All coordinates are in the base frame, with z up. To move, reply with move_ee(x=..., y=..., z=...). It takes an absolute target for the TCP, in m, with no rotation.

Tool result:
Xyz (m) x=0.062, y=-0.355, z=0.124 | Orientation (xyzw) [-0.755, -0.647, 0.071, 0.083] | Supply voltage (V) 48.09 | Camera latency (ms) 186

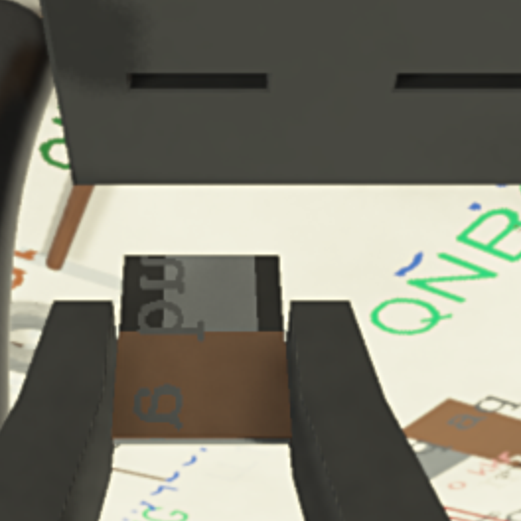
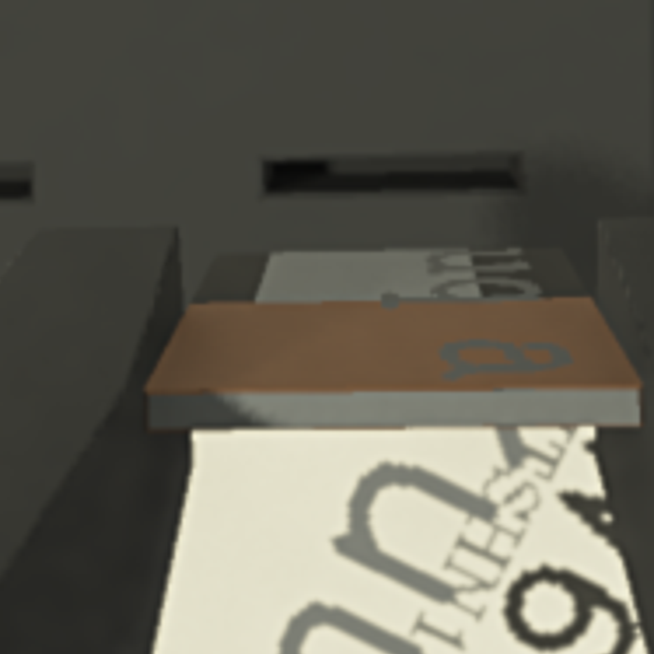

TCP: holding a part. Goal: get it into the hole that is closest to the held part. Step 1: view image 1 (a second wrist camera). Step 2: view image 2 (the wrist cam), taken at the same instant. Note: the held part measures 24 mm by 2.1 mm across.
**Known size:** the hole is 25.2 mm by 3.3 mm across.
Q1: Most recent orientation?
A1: [-0.755, -0.647, 0.071, 0.083]
